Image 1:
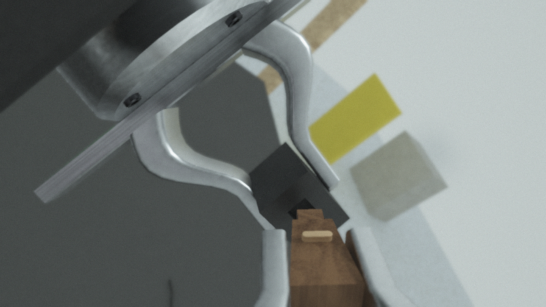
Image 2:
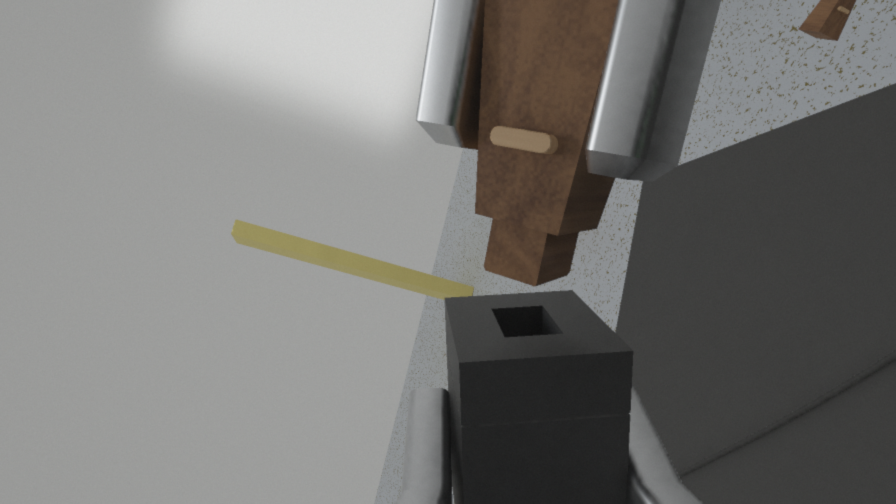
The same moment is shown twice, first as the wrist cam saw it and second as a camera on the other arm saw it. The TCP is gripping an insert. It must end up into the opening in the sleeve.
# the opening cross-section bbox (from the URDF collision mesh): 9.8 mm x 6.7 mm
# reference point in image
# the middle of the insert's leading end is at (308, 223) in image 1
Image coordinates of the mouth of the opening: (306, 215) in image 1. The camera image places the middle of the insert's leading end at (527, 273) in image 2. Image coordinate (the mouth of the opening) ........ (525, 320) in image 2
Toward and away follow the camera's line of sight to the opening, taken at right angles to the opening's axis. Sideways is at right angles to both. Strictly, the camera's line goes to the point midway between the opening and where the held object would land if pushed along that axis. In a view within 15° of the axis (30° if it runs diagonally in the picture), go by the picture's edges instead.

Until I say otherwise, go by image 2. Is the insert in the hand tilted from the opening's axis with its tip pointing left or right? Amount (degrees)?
Left, 11.6°
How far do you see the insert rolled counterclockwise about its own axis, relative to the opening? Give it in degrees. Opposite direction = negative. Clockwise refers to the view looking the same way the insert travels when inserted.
-38.5
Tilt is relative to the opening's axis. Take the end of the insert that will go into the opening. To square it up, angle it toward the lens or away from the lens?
Away from the lens
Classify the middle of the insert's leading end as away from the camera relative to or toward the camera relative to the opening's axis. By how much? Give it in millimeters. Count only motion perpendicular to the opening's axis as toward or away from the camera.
Toward, 1.8 mm
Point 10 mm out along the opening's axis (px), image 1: (316, 234)
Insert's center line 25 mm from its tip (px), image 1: (322, 300)
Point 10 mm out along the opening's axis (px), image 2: (524, 239)
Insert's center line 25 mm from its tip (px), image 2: (575, 45)
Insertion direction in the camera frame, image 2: [0.04, 0.97, 0.23]
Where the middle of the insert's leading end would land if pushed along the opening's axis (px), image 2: (527, 325)
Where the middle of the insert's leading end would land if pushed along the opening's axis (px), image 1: (302, 211)
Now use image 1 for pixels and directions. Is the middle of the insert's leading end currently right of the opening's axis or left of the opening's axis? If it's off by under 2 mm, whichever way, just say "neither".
neither
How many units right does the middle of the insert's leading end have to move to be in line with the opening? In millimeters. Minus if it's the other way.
0.4
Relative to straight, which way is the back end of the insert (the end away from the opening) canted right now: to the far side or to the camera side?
Far side
